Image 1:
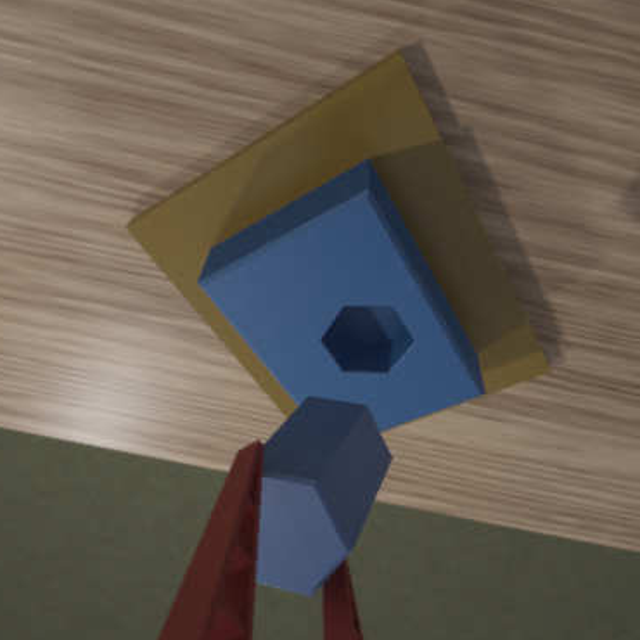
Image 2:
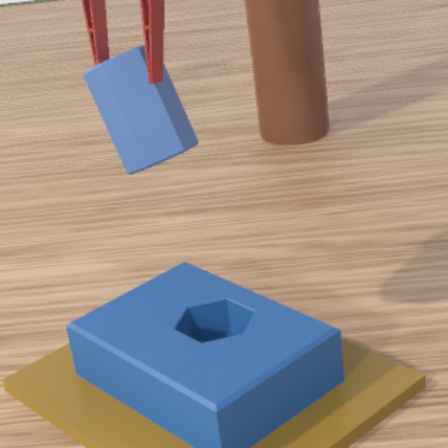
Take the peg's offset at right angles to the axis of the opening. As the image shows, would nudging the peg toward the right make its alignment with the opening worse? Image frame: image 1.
No

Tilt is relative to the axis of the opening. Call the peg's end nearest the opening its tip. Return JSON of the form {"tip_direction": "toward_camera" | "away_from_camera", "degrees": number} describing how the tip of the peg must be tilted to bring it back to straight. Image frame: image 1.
{"tip_direction": "toward_camera", "degrees": 22}

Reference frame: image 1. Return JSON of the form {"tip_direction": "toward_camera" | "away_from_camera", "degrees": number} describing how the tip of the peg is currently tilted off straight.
{"tip_direction": "away_from_camera", "degrees": 22}

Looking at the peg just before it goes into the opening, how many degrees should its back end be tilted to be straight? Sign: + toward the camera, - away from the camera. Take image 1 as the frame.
-22°

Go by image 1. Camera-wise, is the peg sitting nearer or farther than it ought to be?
nearer

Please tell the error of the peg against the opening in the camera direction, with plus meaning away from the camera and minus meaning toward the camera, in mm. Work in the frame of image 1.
-18.6 mm

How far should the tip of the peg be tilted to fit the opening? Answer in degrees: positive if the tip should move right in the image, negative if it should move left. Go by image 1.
-13°
